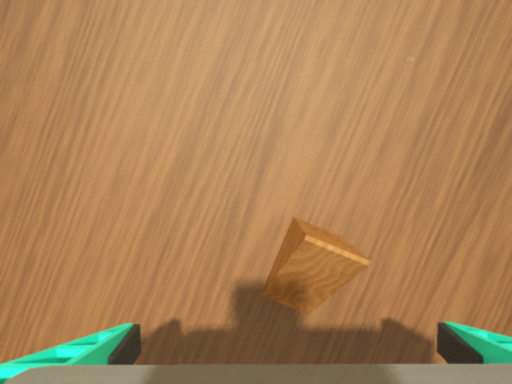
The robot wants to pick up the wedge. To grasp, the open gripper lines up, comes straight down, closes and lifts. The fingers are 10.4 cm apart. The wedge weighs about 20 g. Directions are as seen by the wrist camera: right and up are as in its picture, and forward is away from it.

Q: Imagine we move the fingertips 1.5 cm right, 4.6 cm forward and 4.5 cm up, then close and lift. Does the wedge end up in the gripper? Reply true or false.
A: false

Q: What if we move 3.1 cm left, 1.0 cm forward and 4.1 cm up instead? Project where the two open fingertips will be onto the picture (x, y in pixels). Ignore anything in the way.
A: [69, 220] and [341, 218]
